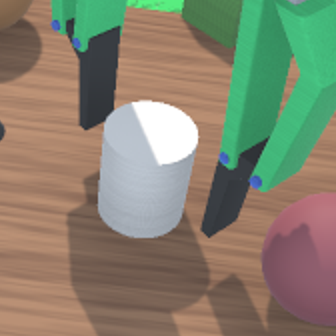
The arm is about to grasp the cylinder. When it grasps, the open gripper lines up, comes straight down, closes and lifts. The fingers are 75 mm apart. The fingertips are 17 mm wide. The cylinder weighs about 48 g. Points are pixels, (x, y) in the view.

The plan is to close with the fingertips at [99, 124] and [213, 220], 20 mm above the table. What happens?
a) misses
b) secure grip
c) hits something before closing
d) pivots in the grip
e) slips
b
